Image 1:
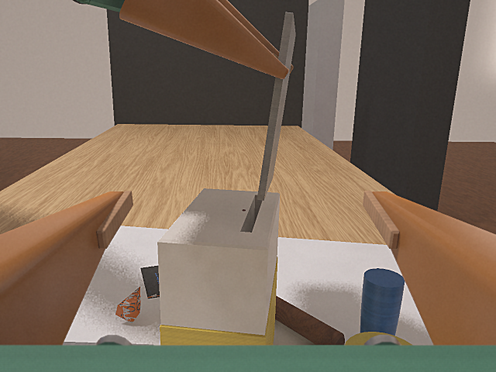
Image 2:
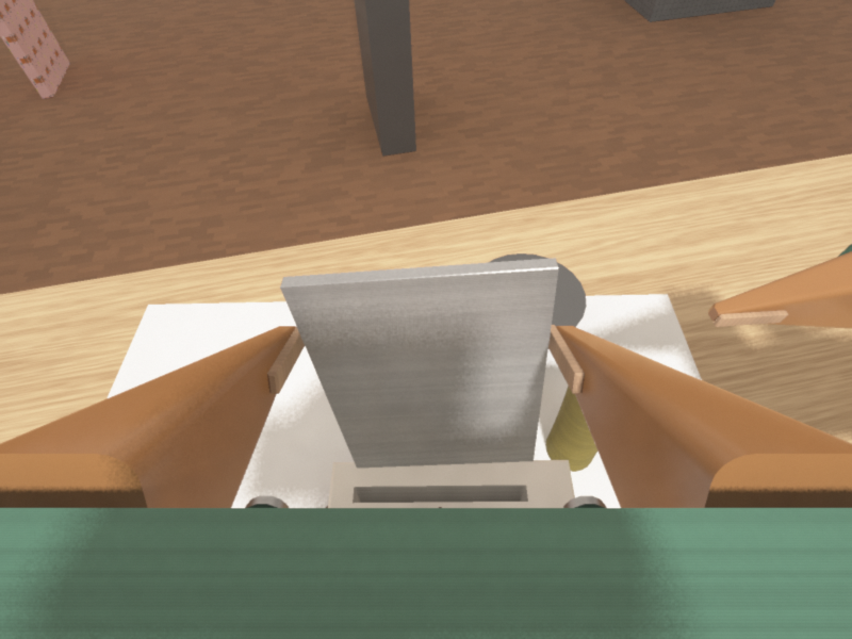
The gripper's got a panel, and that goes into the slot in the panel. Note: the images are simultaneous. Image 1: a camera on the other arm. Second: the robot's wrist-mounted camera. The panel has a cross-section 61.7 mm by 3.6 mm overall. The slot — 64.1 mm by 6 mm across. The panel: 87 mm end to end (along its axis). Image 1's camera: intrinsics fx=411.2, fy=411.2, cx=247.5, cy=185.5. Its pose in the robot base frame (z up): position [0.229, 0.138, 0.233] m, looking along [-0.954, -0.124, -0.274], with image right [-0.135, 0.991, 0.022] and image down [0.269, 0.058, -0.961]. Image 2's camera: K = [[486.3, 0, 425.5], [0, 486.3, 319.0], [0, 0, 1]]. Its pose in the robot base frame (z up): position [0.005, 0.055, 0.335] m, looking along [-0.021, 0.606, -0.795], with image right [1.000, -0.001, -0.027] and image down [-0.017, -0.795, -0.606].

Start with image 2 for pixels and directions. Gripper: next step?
Swing the panel's back end 4° right and 6° closer to the camera, pivoting on its leading end. Move the panel 1.5 mm left and 6.8 mm closer to the camera. Then push it straight in.
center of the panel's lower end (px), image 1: [265, 187]
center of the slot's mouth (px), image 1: [253, 211]
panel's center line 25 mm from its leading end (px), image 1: [272, 143]
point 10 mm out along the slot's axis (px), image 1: [254, 194]
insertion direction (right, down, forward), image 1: [-0.02, 0.96, 0.27]
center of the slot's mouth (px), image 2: [439, 493]
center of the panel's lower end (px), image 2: [443, 460]
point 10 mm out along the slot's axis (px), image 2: [439, 484]
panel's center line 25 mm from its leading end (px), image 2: [438, 422]
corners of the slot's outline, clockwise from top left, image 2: [353, 486], [526, 484], [528, 501], [352, 502]
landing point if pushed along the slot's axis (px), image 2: [443, 475]
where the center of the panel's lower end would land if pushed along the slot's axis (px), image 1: [265, 212]
